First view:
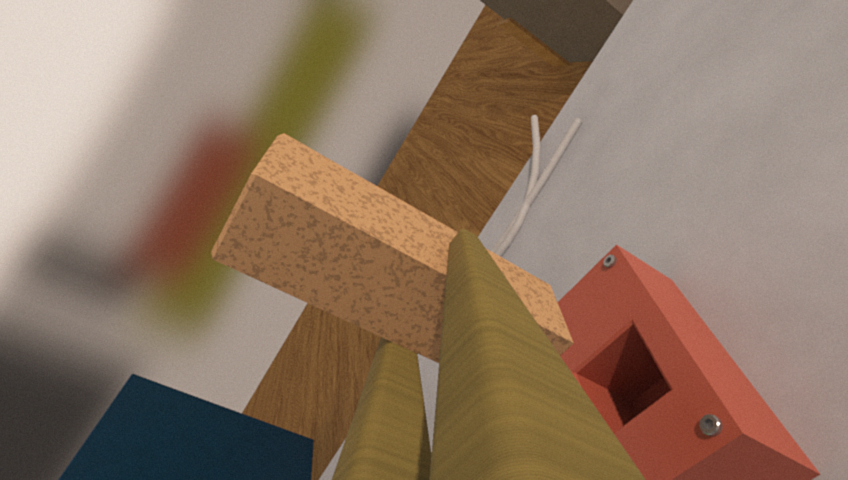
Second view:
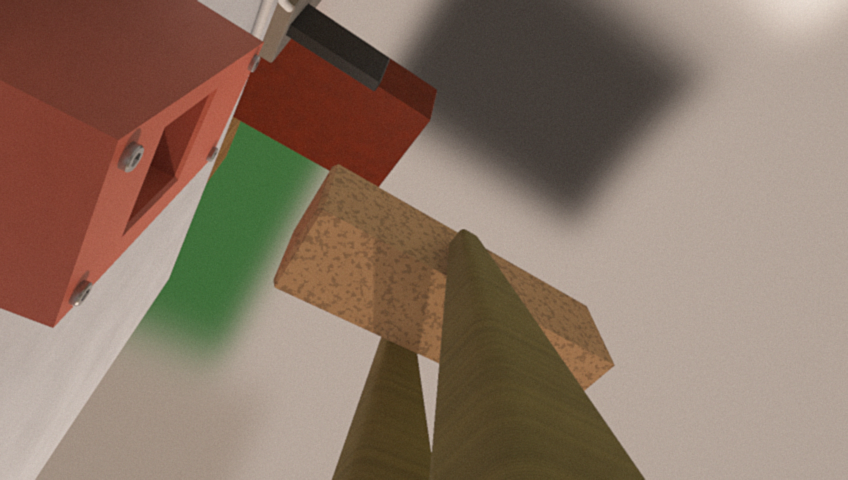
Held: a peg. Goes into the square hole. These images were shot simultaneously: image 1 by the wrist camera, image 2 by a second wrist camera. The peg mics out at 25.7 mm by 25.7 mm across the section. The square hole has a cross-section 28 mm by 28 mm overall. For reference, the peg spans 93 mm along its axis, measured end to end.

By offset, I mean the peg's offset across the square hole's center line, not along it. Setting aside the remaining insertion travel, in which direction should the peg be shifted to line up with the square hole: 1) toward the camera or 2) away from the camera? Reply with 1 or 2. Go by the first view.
1
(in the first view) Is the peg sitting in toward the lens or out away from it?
out
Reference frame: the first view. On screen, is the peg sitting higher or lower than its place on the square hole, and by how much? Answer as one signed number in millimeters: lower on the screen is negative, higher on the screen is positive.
-0.8 mm
